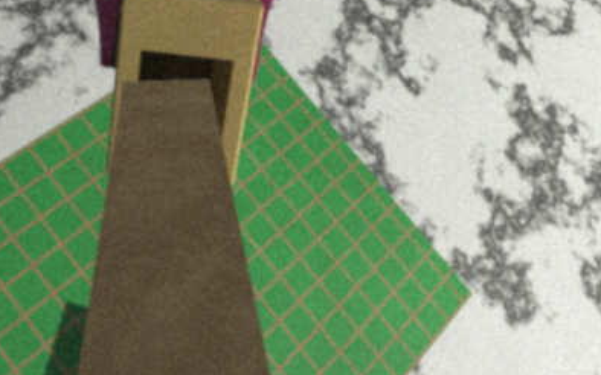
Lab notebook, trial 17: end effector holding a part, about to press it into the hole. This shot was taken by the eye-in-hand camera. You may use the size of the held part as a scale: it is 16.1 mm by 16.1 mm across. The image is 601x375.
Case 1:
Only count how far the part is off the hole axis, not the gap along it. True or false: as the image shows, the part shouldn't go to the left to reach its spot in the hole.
True
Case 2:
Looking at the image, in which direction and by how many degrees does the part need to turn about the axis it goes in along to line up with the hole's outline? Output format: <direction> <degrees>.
clockwise 8.2
